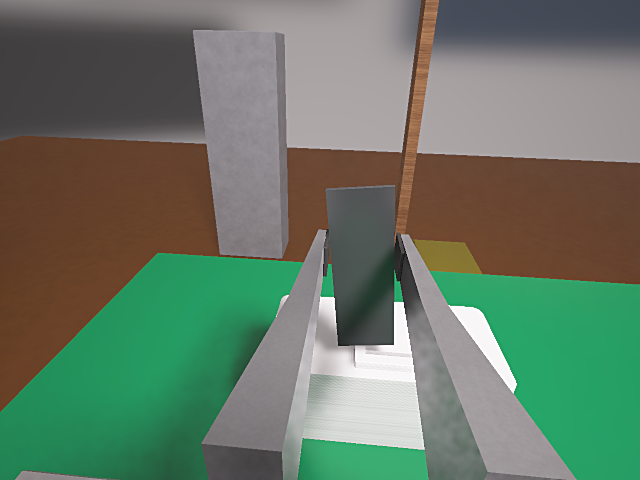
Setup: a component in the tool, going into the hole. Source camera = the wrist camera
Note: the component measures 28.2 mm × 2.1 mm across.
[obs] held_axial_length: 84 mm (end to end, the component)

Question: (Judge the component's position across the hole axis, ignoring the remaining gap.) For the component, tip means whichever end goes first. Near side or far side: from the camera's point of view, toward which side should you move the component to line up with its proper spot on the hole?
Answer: Far side

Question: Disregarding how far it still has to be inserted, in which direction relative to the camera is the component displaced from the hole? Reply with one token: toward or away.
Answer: toward

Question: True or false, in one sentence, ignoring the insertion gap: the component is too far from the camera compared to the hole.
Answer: False, it is not too far from the camera.

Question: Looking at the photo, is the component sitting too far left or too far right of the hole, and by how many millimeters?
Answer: Too far left, 14.5 mm

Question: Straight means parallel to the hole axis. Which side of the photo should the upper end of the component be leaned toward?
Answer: The right.
